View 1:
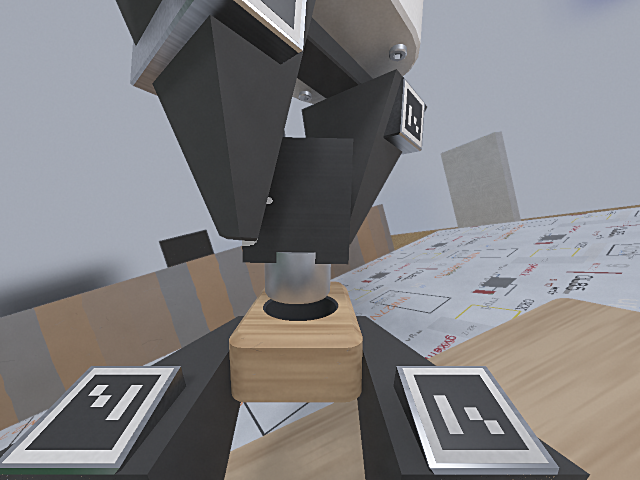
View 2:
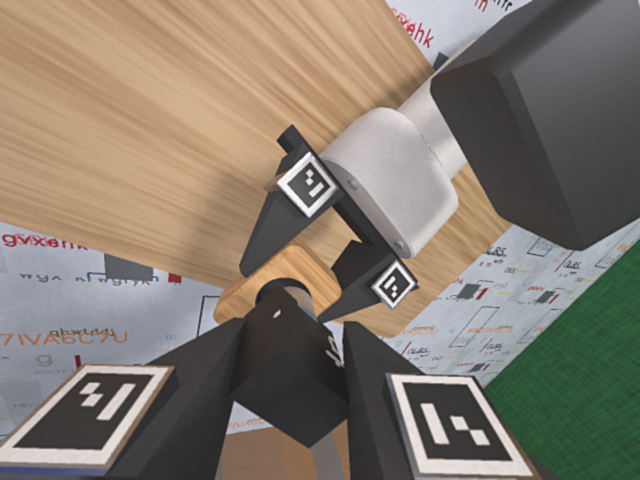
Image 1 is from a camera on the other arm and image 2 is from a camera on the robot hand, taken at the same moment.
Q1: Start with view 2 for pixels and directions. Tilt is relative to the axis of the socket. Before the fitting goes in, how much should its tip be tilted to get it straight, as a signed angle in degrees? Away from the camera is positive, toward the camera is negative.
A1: -2°
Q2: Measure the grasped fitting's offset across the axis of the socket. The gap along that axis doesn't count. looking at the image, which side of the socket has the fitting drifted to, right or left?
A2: right
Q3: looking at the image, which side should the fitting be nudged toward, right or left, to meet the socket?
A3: left
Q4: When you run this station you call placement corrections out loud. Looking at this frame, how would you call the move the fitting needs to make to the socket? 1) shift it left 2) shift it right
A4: 1
